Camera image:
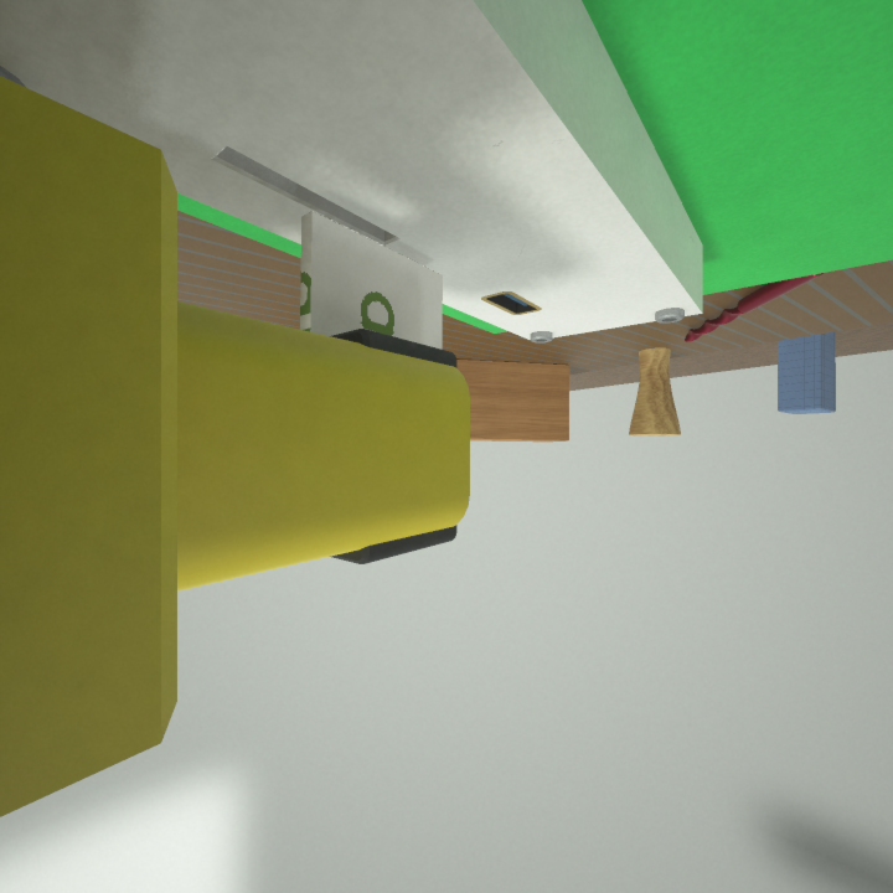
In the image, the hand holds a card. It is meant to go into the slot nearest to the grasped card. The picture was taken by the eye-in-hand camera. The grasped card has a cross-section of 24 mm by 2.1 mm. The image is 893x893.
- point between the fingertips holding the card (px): [400, 446]
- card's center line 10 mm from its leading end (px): [381, 320]
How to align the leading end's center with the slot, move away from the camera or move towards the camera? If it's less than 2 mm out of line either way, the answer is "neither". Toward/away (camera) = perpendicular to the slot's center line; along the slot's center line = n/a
towards
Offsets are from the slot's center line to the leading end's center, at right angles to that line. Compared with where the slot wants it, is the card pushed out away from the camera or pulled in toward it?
Pushed out
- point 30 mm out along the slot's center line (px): [317, 441]
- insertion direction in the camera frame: [0.01, -1.00, 0.01]
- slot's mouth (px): [320, 205]
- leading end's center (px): [382, 248]
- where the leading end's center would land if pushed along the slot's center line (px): [382, 226]
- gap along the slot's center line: 3.2 mm
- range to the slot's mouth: 6.7 cm
